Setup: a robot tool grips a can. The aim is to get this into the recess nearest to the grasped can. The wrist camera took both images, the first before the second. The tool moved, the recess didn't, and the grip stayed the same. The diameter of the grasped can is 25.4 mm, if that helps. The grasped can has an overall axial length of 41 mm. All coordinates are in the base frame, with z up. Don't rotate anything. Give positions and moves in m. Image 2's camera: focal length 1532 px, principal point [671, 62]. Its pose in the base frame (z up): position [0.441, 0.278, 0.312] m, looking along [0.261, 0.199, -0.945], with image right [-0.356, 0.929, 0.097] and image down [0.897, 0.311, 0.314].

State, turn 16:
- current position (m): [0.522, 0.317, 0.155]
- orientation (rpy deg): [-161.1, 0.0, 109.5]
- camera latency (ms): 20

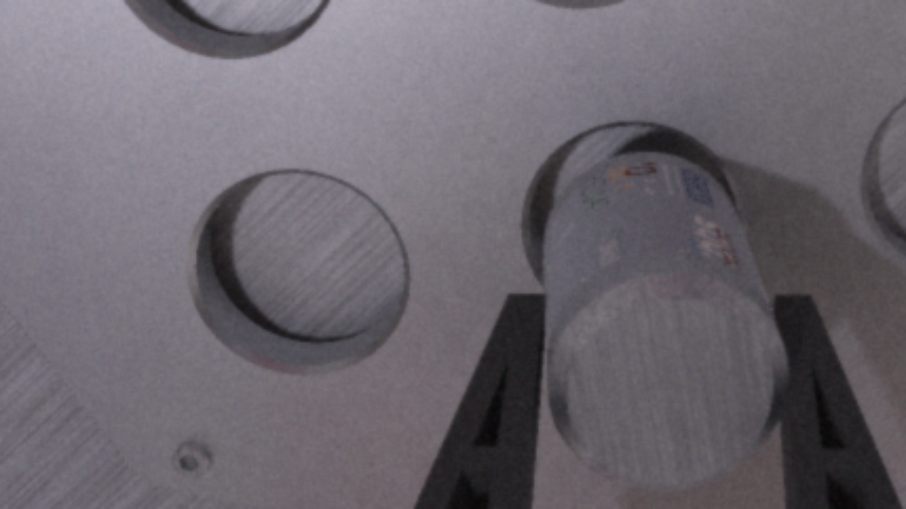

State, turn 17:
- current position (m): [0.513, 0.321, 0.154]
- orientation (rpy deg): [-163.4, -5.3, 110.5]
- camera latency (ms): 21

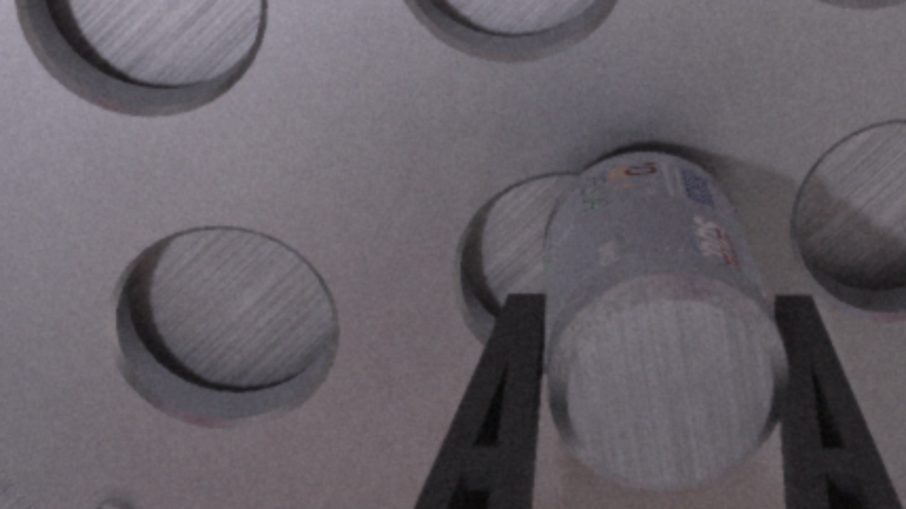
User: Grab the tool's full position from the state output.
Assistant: [0.513, 0.321, 0.154]
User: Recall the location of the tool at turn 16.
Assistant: [0.522, 0.317, 0.155]
